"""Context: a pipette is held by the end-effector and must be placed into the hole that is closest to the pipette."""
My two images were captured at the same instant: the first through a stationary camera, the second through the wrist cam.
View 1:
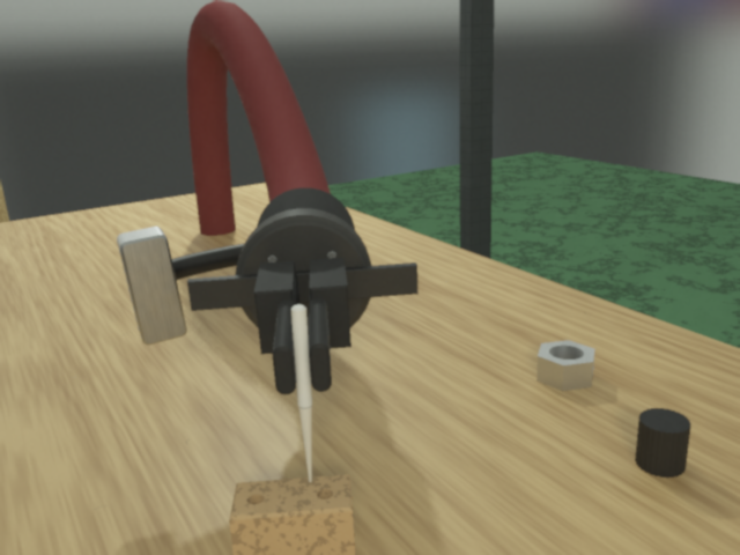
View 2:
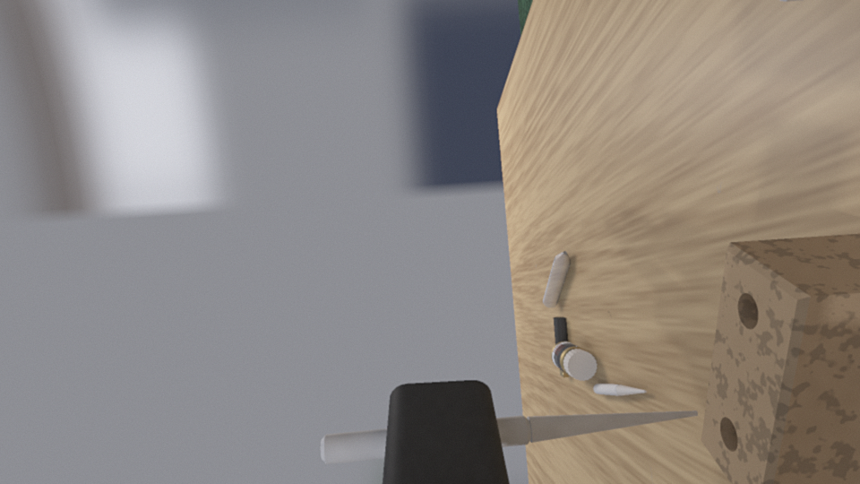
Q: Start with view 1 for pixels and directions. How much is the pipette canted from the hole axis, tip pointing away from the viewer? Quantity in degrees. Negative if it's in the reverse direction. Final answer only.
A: -1
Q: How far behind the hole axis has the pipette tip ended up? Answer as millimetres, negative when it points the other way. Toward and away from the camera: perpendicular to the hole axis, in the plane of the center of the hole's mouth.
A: 0
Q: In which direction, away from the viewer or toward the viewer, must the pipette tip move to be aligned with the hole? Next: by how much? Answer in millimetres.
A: 0 mm
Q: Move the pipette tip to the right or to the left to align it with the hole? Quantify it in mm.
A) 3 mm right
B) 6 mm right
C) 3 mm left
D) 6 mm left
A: B
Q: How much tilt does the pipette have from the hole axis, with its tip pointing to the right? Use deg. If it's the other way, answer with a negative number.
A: -1
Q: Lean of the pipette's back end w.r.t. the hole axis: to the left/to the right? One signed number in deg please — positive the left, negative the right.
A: -1
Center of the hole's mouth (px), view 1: (324, 494)
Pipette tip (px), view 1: (310, 481)
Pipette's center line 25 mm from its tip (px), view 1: (307, 433)
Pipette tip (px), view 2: (696, 413)
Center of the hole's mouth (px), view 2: (728, 434)
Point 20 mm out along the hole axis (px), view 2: (643, 440)
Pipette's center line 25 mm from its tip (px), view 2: (590, 423)
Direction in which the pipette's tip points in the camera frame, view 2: [1.00, -0.09, 0.03]
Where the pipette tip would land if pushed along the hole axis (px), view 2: (731, 410)
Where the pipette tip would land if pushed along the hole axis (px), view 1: (311, 495)
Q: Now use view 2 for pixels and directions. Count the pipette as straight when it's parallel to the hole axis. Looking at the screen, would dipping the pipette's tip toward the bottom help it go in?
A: Yes
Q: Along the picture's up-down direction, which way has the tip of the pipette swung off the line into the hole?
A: Upward
